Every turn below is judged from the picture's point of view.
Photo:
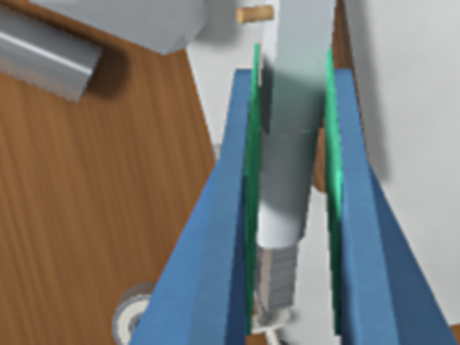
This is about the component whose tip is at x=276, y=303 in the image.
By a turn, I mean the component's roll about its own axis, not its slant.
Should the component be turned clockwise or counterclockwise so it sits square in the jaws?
Clockwise

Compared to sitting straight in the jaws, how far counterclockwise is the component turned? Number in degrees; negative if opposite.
25
